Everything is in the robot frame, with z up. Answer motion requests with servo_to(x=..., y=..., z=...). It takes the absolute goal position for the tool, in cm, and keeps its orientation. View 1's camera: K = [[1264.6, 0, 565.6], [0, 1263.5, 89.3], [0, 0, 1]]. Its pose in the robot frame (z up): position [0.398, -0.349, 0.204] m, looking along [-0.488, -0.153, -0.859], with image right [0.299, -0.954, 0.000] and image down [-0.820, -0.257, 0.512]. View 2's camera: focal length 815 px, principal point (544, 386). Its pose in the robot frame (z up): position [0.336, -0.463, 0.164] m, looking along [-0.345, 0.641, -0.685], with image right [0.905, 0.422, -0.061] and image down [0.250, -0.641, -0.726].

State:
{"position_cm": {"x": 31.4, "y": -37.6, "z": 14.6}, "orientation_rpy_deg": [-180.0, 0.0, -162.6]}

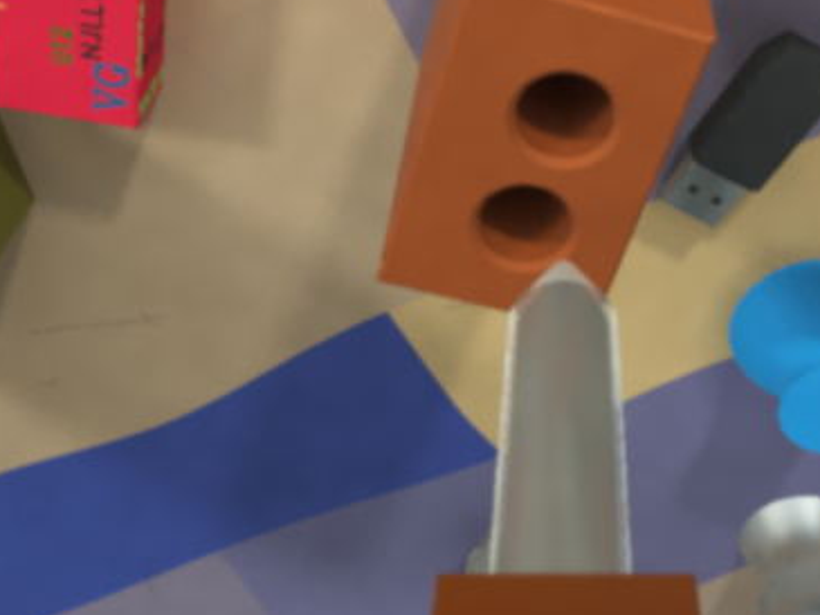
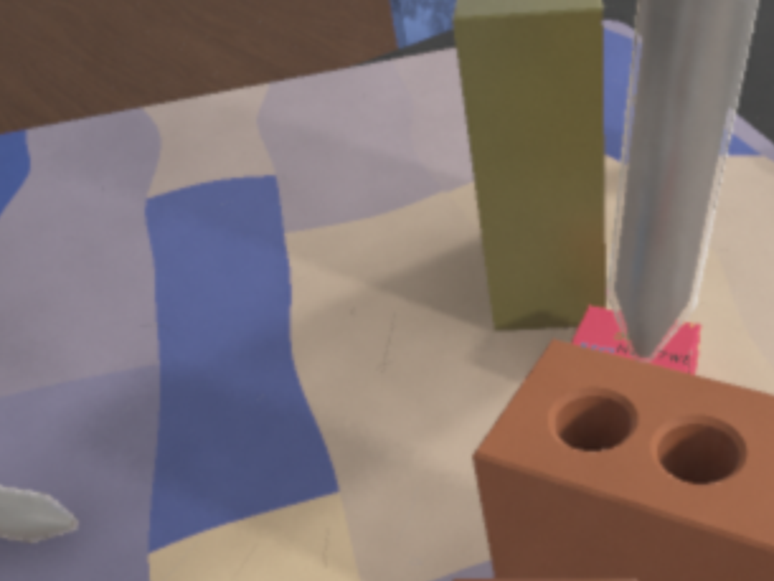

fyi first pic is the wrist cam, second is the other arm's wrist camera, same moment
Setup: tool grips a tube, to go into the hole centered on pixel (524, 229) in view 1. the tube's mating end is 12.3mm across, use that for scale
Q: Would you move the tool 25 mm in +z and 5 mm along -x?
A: servo_to(x=30.9, y=-37.6, z=17.1)
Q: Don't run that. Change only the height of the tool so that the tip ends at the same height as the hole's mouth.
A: servo_to(x=31.4, y=-37.6, z=12.7)
